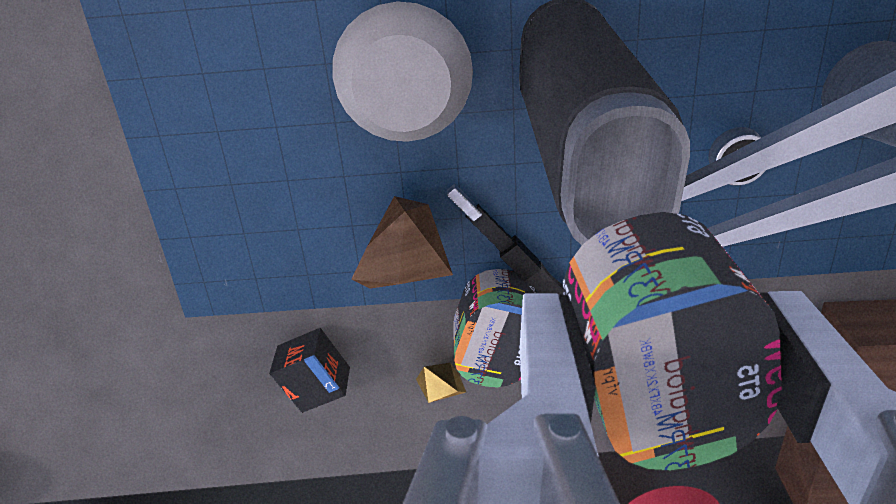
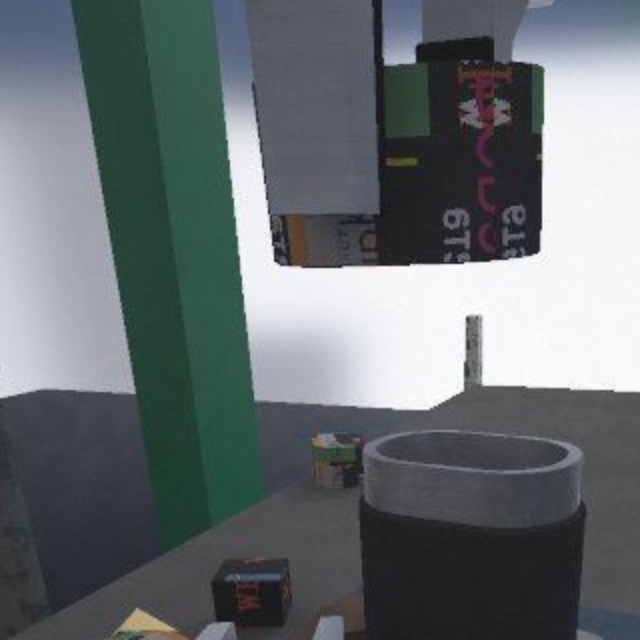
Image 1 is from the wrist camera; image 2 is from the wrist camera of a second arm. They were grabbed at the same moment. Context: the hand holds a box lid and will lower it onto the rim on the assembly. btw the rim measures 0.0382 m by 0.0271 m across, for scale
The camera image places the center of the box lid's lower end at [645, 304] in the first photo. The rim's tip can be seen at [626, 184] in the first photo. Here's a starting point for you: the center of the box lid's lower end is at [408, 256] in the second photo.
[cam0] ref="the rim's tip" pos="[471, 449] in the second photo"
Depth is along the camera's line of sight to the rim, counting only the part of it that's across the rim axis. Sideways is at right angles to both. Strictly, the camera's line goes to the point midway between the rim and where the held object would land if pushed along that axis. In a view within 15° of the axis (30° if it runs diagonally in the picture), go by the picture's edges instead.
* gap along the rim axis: 30.5 mm
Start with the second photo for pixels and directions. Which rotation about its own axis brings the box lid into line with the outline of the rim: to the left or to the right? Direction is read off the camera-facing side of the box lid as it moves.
left
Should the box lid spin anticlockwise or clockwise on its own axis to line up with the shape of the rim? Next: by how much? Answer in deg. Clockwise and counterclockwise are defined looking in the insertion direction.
clockwise, 16 degrees
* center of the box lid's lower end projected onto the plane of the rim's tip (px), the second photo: [412, 441]
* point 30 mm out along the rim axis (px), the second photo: [473, 260]
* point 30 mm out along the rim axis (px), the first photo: [661, 252]
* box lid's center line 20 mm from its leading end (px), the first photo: [681, 369]
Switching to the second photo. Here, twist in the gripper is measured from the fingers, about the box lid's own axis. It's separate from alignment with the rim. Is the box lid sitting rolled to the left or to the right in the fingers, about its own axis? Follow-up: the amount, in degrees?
right, 16 degrees
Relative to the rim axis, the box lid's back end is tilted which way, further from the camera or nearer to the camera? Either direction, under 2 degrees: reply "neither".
nearer
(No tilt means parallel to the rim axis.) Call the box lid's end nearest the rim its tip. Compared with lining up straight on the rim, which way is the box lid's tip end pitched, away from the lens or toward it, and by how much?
Away from the lens, 4°
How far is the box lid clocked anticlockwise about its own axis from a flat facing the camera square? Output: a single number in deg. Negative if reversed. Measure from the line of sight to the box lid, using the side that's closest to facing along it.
-11
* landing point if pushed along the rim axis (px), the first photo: [614, 230]
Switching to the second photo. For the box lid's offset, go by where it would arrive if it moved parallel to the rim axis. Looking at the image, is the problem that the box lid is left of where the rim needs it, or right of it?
It's left of it.
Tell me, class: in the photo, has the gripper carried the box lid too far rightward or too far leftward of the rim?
It has carried it too far leftward.
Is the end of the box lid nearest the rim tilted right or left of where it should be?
right
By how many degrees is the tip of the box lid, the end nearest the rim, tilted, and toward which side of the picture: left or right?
2° to the right
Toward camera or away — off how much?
6.4 mm away from the camera.
